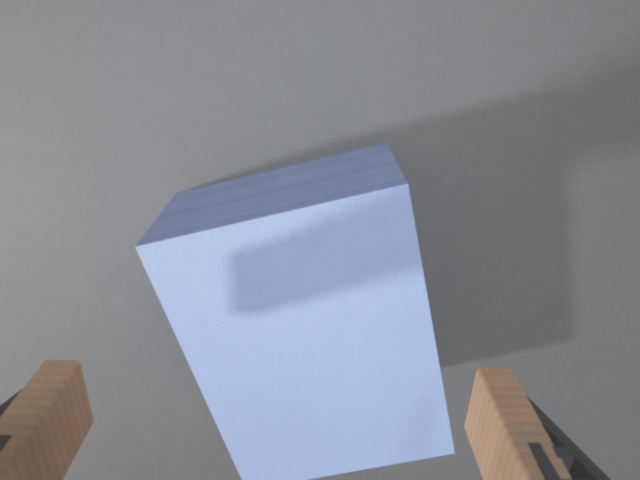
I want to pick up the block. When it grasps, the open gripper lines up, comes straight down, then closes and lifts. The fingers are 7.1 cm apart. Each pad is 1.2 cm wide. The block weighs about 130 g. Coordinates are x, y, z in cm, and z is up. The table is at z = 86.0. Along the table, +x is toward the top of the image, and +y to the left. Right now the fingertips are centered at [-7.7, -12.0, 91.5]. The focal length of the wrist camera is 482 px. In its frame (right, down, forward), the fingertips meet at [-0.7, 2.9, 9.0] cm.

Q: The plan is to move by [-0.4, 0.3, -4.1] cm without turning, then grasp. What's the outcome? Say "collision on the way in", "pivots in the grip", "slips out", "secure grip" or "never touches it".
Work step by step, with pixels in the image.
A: Open fingertips: [145, 291] and [412, 296]
Their height above the table: 1.4 cm
Way in: a finger hits the block at [427, 363].
Answer: collision on the way in
